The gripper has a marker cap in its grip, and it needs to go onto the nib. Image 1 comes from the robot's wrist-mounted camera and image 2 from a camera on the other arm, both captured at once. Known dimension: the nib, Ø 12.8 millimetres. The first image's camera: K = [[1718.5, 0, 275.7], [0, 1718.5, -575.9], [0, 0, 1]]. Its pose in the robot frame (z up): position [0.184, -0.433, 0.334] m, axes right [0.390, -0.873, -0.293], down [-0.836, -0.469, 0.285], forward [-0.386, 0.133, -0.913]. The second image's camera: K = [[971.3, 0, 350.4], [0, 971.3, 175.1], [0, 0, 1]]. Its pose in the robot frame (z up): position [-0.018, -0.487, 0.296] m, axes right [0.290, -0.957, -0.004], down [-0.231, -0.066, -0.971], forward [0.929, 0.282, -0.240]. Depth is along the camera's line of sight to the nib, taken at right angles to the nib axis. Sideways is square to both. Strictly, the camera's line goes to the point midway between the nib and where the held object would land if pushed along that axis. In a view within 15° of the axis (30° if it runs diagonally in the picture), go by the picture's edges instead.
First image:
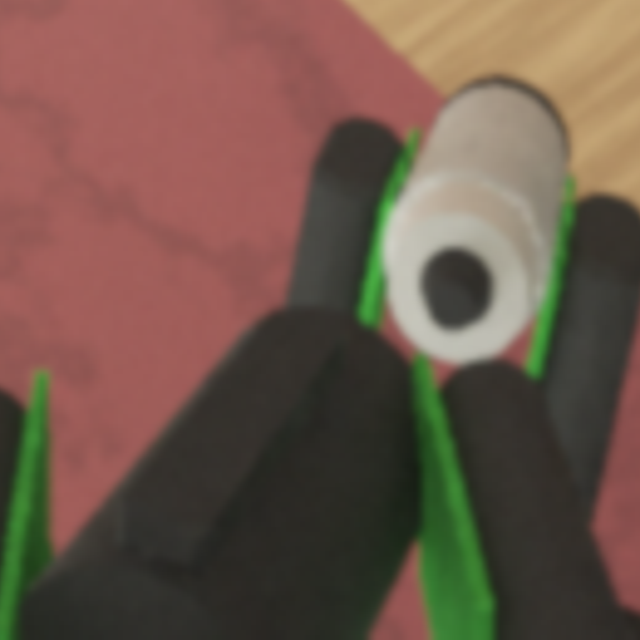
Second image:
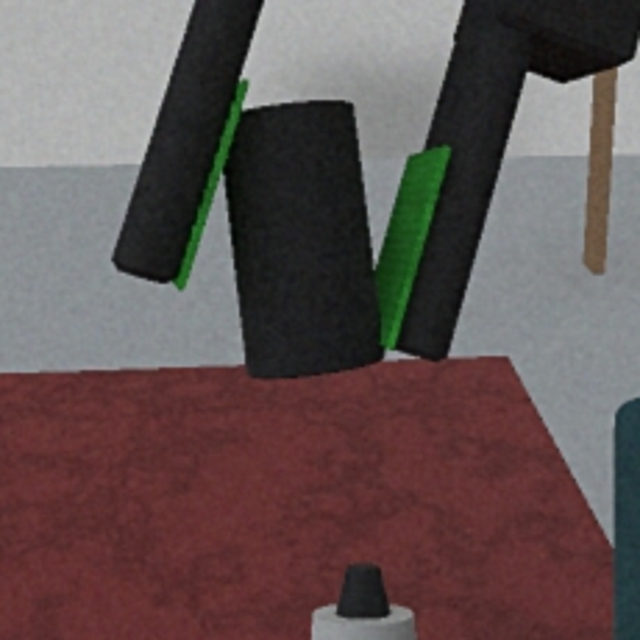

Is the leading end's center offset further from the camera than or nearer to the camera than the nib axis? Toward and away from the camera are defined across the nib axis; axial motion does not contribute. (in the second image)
Nearer

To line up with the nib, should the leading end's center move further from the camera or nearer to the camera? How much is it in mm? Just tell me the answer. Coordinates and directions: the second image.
Further, 2 mm

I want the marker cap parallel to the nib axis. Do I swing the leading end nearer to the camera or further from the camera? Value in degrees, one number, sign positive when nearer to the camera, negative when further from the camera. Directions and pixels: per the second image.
9

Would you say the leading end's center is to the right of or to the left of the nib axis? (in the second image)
Left

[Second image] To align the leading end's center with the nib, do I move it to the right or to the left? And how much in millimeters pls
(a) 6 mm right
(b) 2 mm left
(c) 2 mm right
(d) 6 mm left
a

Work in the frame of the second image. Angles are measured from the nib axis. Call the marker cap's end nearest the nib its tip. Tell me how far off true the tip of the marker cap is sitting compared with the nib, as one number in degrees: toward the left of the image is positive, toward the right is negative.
-7°
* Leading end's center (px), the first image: (327, 429)
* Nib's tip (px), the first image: (450, 307)
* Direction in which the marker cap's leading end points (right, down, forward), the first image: [0.36, 0.04, 0.93]
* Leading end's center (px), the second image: (316, 366)
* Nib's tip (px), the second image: (363, 566)
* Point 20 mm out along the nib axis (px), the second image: (362, 390)
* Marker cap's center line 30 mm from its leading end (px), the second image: (286, 118)
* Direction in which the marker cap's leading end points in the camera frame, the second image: [0.13, 0.99, -0.06]
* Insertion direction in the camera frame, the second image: [0.00, 0.98, -0.22]
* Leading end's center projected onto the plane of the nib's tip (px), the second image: (315, 570)
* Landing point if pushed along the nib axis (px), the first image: (377, 315)
